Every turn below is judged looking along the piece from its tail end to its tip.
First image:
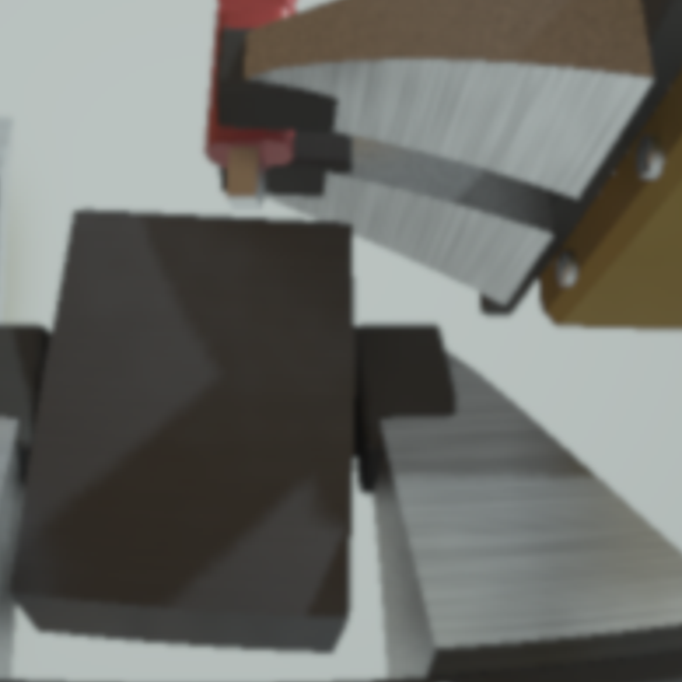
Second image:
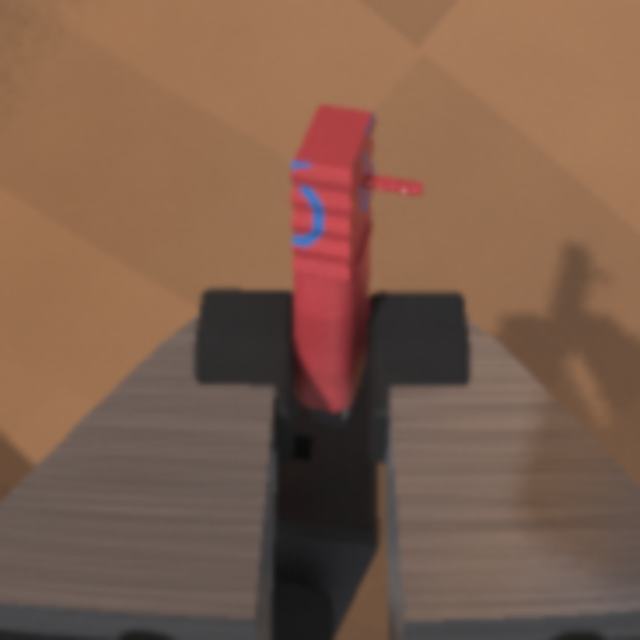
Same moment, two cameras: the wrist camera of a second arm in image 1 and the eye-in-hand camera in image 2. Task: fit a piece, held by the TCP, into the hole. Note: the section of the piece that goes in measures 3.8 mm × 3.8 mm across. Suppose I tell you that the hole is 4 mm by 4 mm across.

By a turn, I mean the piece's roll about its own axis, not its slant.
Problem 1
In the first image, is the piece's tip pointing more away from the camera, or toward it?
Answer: toward
